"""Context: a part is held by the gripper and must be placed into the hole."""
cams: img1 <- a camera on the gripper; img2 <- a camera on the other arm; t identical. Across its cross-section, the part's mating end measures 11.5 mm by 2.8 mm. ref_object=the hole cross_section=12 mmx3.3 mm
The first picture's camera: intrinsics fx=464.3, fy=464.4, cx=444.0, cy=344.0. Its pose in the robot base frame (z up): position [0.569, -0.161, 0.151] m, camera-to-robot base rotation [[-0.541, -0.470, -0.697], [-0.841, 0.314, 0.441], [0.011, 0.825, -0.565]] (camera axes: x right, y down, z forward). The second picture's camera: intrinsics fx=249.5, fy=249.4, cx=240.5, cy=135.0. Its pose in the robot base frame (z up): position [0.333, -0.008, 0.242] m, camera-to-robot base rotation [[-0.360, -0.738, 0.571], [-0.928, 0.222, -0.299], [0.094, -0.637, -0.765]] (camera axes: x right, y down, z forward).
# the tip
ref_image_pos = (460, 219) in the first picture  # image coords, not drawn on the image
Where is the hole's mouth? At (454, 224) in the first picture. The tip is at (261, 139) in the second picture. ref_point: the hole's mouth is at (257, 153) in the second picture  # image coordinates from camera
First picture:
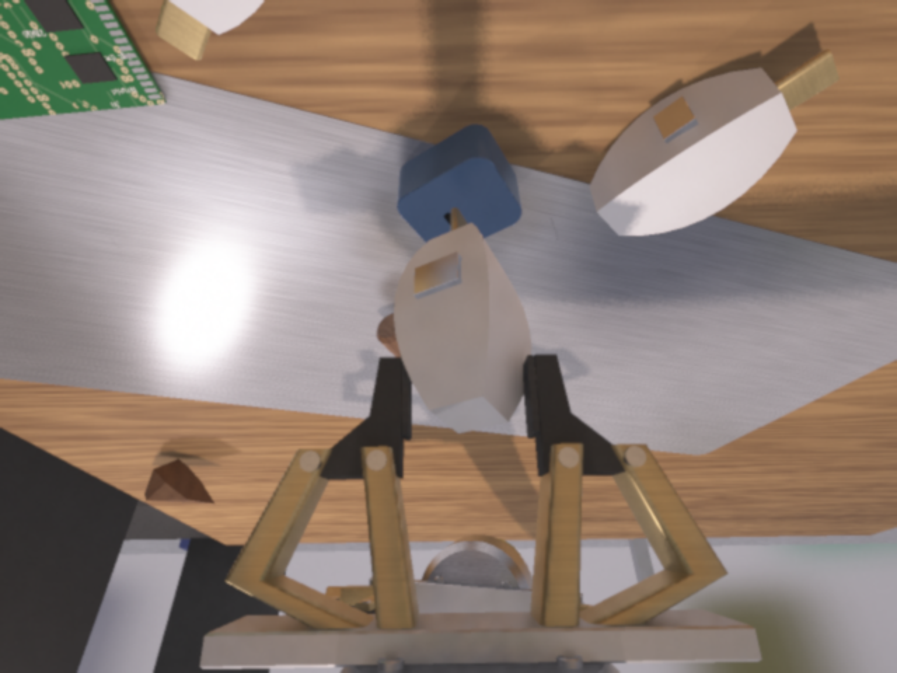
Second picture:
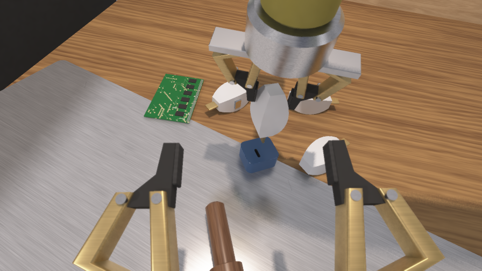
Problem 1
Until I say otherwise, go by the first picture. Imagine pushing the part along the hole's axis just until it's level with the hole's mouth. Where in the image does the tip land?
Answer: (459, 197)

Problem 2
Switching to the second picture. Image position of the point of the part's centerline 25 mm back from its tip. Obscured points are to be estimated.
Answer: (265, 124)

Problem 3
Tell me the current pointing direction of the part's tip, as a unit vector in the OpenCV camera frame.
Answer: [-0.09, 0.64, 0.76]

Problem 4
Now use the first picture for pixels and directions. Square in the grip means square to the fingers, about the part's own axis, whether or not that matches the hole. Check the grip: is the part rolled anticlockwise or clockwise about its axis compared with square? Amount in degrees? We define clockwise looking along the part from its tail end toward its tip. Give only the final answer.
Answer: anticlockwise, 27.5°

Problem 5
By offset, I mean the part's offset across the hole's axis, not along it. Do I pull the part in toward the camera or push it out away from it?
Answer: Push it out away from the camera, 11 mm.

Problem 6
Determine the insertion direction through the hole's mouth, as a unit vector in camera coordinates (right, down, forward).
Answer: [-0.01, -0.82, 0.57]

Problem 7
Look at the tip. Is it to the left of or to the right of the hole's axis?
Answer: right

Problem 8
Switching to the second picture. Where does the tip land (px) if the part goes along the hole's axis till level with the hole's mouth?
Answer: (260, 145)

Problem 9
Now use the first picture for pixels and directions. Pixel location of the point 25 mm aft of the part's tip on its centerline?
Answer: (463, 275)

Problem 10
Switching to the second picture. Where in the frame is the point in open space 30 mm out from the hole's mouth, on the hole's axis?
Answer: (261, 135)

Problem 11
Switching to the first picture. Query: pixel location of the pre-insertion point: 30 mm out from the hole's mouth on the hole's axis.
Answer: (456, 286)

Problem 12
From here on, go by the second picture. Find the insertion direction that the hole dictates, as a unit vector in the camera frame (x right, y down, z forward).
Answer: [-0.09, 0.64, 0.76]

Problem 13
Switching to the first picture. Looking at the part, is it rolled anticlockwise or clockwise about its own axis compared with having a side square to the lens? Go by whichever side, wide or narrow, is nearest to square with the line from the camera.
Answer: anticlockwise

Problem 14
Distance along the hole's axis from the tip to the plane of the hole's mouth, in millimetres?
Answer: 11 mm

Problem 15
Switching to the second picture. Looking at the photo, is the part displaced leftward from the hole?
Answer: No

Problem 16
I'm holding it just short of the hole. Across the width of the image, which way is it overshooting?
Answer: To the right.

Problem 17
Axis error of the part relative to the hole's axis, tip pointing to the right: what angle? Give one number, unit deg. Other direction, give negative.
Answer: 0.0
